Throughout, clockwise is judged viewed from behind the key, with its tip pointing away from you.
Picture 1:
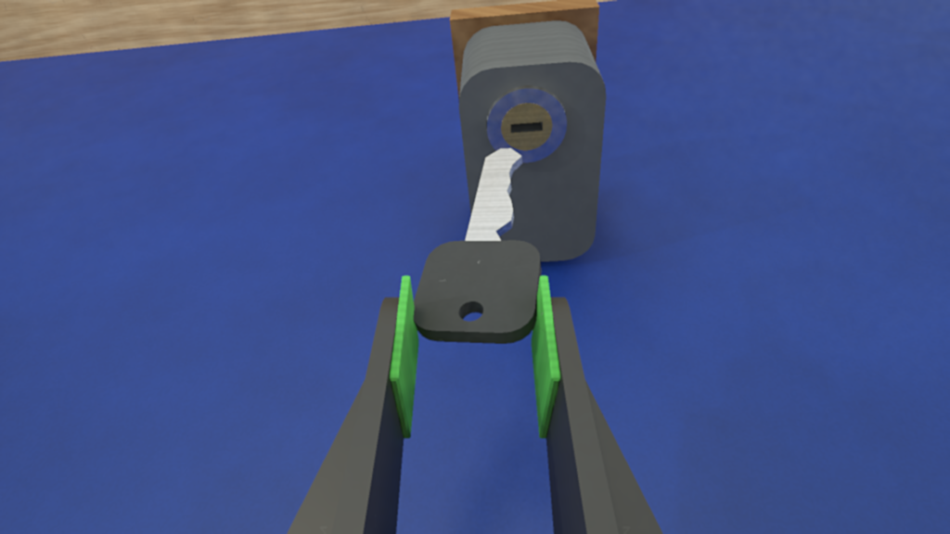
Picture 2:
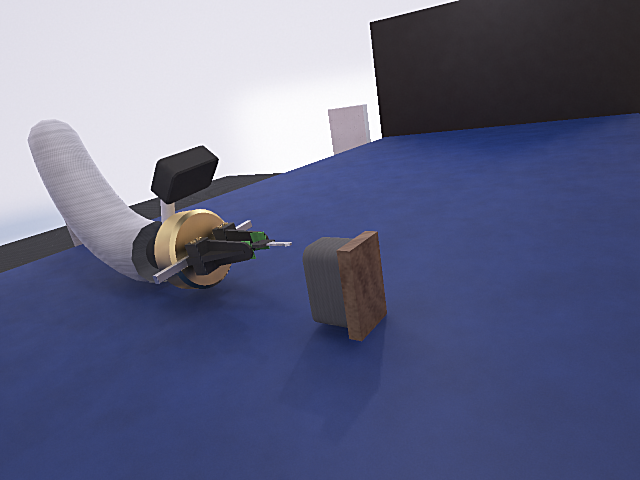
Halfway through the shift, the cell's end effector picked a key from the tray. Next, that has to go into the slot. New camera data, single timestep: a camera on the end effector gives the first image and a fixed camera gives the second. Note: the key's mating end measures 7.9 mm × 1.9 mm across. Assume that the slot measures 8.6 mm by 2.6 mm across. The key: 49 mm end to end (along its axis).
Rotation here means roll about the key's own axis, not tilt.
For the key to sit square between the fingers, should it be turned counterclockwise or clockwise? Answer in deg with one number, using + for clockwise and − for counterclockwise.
10

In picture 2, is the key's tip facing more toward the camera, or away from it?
Toward
